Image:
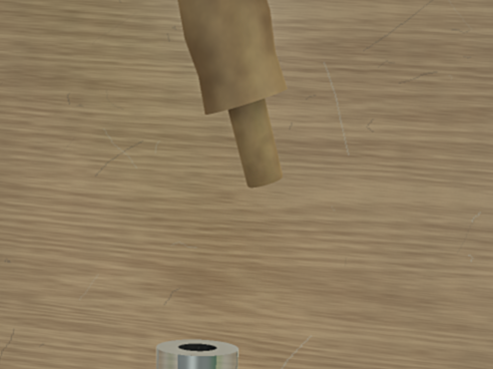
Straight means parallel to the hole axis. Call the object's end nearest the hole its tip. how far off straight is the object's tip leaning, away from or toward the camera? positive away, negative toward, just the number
+13.2°
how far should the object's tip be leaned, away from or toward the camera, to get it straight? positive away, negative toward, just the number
-13.2°
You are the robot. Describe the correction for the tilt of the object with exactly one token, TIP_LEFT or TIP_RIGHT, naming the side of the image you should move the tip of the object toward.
TIP_LEFT
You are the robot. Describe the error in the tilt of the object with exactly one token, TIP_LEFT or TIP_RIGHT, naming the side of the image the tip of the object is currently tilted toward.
TIP_RIGHT
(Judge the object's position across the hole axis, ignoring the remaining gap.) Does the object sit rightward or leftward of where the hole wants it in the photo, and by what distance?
Rightward, 9.0 mm
